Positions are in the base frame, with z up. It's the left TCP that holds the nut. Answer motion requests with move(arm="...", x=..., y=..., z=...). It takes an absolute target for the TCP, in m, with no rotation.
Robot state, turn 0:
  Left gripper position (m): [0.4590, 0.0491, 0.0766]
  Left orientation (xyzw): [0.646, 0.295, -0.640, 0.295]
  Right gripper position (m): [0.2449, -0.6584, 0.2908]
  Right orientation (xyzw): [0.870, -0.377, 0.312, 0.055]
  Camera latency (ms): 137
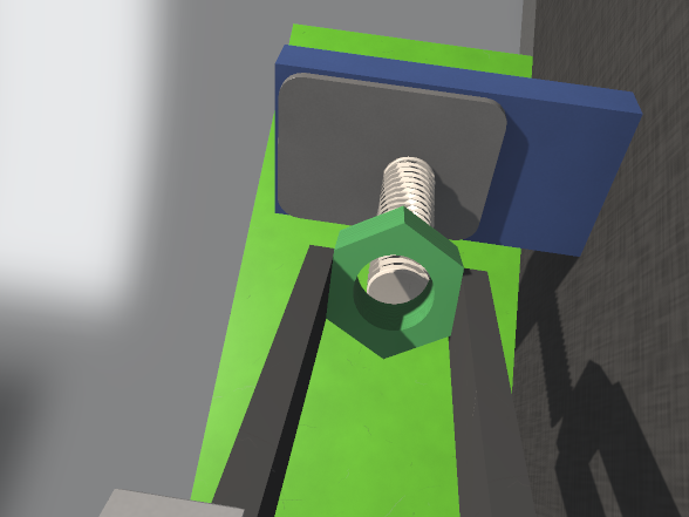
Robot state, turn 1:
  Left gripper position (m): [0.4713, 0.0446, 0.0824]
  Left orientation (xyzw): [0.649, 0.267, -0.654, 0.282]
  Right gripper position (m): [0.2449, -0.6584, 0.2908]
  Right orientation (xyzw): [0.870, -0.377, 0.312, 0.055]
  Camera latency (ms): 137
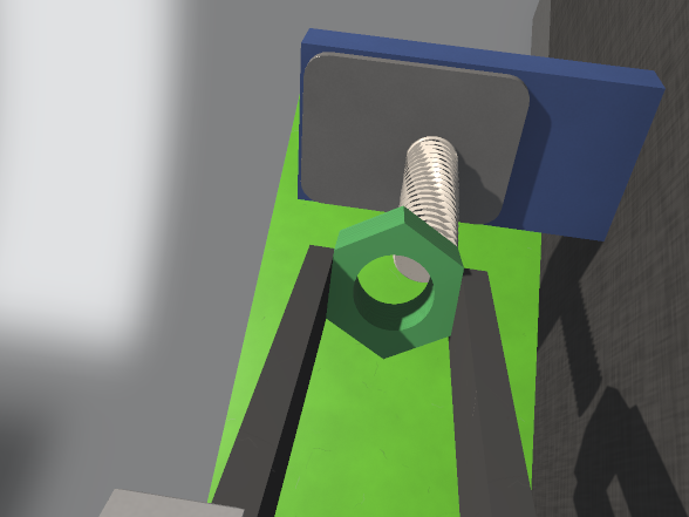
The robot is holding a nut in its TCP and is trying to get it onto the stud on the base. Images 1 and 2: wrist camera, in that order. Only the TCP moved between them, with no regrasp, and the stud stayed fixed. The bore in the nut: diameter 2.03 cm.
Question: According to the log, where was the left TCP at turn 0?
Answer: [0.4590, 0.0491, 0.0766]

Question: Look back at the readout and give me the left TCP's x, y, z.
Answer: [0.4713, 0.0446, 0.0824]
